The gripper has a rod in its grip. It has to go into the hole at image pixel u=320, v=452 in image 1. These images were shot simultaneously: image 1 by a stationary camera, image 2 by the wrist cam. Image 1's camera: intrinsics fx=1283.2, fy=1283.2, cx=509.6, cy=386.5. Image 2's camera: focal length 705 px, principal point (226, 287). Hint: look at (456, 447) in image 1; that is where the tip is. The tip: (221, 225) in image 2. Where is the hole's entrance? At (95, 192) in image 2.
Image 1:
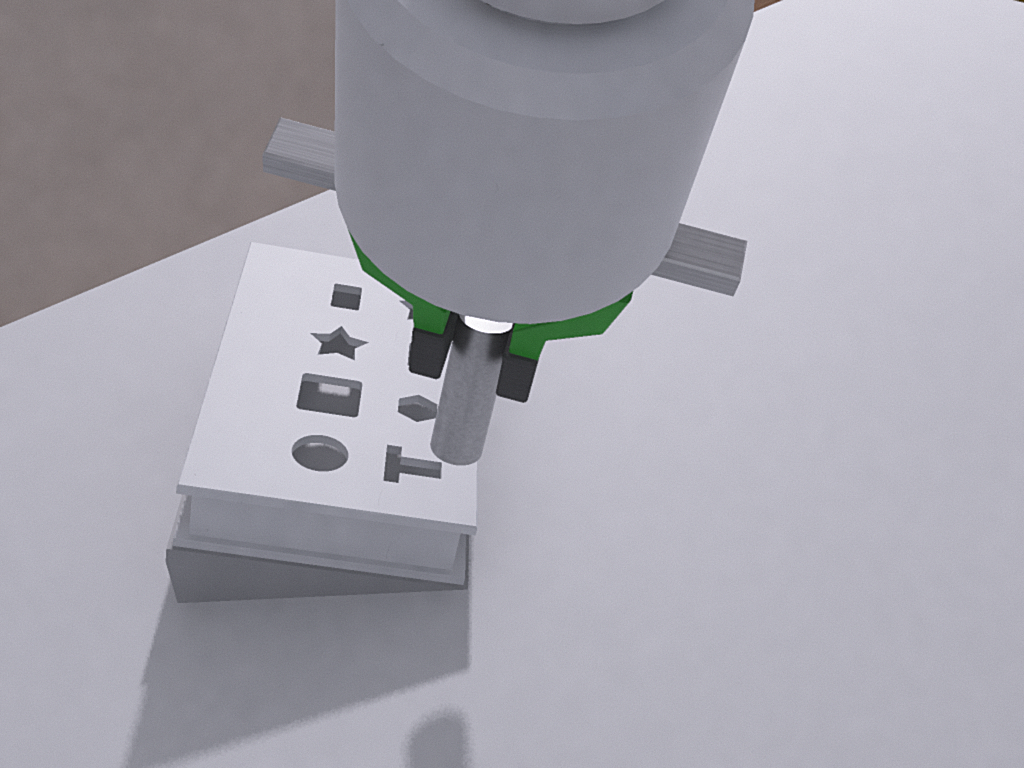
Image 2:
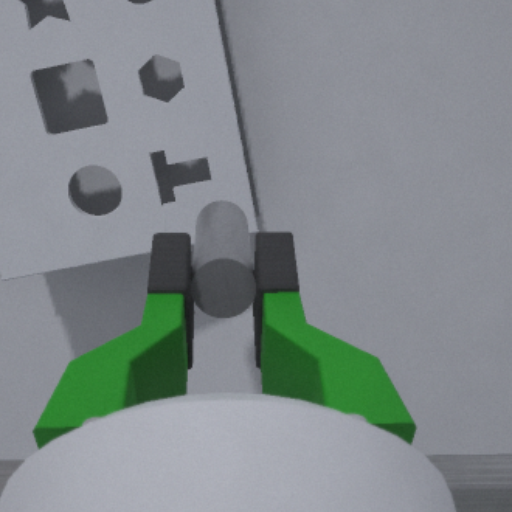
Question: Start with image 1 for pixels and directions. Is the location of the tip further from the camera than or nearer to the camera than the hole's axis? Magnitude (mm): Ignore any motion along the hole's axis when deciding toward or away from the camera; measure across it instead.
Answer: 9 mm nearer
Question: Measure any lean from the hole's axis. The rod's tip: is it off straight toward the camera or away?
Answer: Away, by 2°.
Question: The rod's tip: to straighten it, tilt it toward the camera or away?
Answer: Toward, by 2°.
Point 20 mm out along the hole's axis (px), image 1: (329, 391)
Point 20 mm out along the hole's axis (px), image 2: (81, 211)
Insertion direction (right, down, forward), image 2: [-0.01, -0.37, 0.93]
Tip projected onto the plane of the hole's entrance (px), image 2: (221, 207)
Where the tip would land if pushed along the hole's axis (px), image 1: (444, 499)
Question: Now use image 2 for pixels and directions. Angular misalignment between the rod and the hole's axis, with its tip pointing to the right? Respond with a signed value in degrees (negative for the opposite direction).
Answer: -1
